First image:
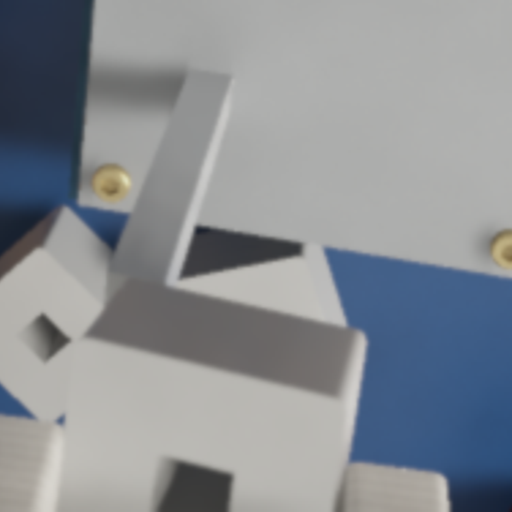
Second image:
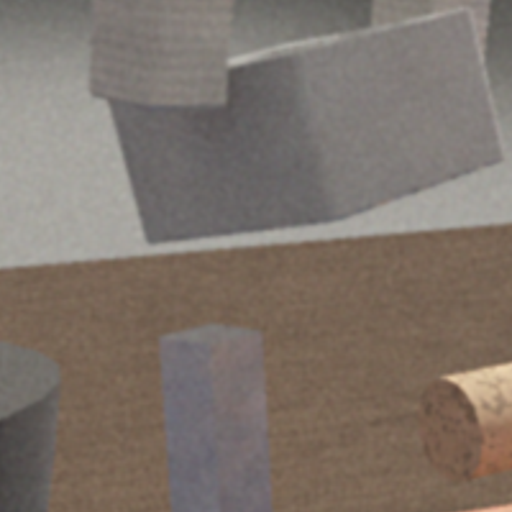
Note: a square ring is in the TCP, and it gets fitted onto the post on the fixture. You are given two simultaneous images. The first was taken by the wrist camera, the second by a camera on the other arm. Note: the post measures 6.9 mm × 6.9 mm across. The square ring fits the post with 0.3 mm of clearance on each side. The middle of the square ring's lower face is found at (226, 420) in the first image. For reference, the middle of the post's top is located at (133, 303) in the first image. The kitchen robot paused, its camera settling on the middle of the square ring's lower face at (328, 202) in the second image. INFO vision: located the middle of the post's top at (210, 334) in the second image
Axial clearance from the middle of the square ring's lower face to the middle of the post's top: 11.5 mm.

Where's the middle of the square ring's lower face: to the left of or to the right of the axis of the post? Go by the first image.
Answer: Right
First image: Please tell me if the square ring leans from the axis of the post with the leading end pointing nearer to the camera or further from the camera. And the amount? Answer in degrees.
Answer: Further, 9°
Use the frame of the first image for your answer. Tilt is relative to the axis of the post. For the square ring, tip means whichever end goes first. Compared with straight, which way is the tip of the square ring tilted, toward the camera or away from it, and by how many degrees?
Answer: Away from the camera, 9°
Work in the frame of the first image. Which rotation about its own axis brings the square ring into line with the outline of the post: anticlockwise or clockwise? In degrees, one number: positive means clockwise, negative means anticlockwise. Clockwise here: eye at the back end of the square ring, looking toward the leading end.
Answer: 0
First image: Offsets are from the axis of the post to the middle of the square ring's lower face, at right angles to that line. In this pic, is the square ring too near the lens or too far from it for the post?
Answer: Too far
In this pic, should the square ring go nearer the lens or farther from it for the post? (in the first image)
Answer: Nearer
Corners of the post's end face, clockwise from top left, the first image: (106, 271), (165, 282), (160, 334), (102, 324)
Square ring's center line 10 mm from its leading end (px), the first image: (204, 470)
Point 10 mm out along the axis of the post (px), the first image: (114, 357)
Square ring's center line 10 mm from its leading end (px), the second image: (303, 103)
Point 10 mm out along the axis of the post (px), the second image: (204, 232)
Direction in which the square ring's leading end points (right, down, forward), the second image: [0.21, 0.95, 0.22]
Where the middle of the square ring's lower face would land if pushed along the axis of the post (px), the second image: (333, 314)
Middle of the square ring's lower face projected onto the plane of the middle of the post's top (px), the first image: (240, 353)
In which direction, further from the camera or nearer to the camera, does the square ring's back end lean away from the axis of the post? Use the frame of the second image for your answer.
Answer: Further
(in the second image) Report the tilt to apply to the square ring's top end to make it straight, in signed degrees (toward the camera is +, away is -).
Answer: +3°
